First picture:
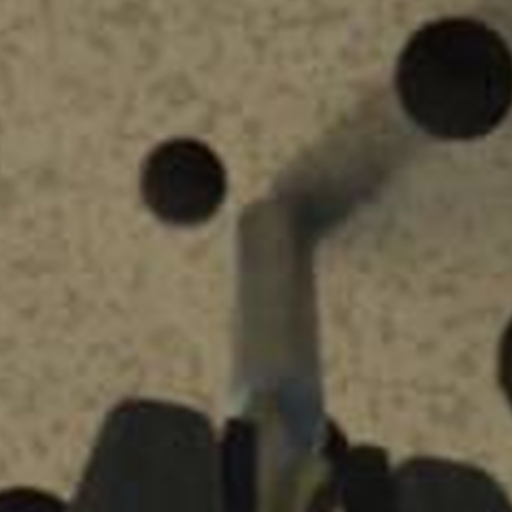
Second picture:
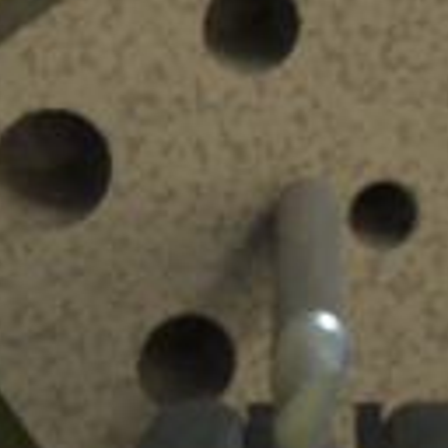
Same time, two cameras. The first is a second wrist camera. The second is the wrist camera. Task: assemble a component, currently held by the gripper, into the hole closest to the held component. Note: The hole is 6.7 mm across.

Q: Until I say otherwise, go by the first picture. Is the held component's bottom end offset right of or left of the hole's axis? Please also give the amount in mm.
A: Right, 7.1 mm
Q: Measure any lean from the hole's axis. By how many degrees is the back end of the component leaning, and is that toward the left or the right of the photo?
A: 10°, toward the right.
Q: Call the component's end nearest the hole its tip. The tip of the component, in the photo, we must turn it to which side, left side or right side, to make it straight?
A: right
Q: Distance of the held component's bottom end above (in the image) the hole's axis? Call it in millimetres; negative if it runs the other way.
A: -3.3
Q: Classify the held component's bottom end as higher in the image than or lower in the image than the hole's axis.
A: Lower
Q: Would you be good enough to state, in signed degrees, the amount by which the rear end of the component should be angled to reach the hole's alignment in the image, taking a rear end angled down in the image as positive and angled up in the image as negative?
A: -2°
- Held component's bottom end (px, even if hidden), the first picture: [272, 234]
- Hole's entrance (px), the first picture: [184, 181]
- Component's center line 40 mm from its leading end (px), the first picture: [277, 445]
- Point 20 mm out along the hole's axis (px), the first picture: [126, 253]
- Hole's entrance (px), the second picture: [383, 217]
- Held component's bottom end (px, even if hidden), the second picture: [306, 207]
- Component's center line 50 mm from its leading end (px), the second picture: [313, 423]
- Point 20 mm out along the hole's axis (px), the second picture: [434, 287]
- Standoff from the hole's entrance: 1.5 mm
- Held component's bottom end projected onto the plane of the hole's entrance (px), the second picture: [304, 203]
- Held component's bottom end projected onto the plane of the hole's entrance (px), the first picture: [275, 229]
